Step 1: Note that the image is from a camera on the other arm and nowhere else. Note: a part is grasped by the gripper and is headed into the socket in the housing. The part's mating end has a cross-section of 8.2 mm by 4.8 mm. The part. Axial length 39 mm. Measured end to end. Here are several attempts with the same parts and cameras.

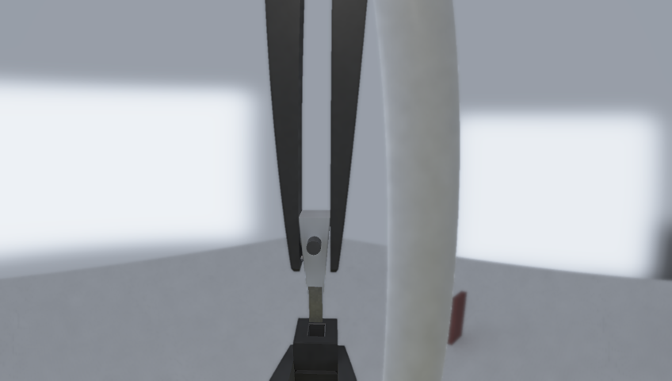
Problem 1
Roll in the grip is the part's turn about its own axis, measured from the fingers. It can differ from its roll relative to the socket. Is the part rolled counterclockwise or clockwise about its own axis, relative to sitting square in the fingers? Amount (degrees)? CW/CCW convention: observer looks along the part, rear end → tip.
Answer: 0°

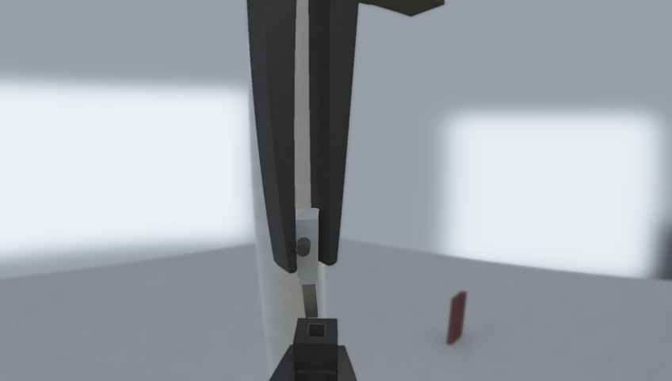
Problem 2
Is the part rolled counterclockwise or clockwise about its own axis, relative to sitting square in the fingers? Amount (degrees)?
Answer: Clockwise, 31°

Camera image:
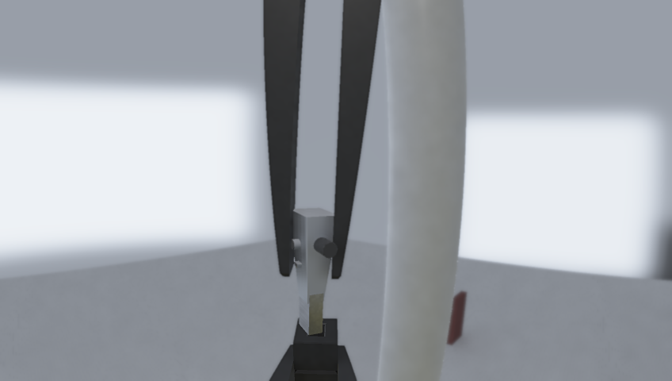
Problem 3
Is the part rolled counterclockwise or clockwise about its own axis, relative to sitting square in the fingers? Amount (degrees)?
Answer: Counterclockwise, 27°

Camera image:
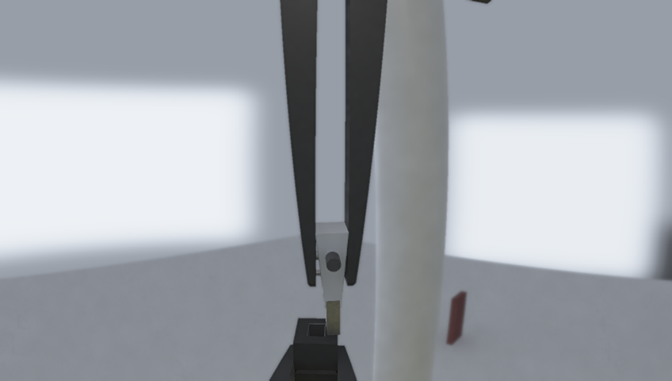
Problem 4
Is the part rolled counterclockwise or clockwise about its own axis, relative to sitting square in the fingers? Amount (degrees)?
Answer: 0°

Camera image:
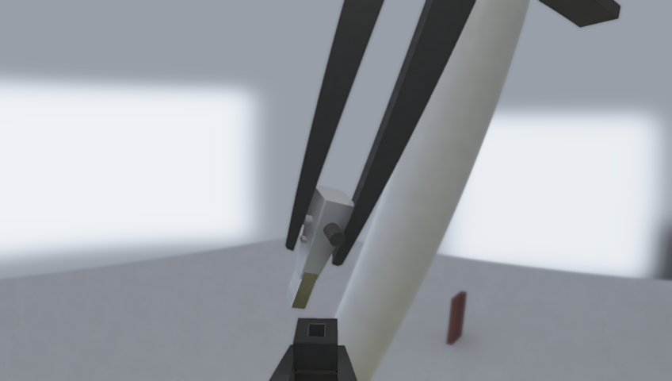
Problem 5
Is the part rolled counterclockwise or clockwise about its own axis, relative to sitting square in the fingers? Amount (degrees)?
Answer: Counterclockwise, 20°

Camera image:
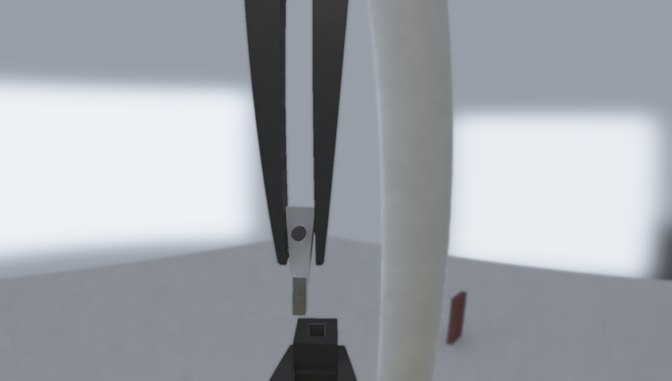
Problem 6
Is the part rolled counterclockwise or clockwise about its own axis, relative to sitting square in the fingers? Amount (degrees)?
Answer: 0°

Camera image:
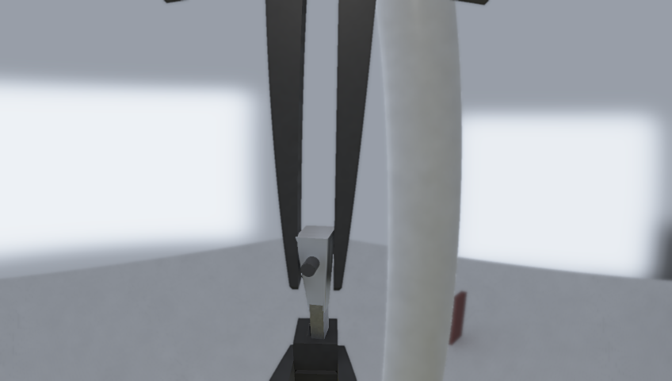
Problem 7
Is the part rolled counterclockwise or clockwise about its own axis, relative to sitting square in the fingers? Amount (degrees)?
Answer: Clockwise, 11°

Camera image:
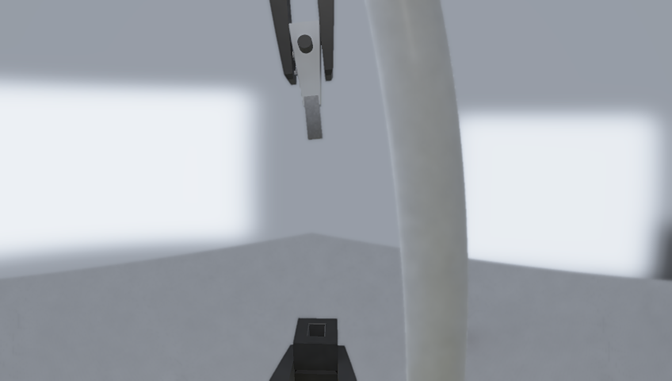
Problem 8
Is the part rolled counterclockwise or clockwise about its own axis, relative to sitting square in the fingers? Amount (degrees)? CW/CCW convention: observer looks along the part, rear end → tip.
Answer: 0°
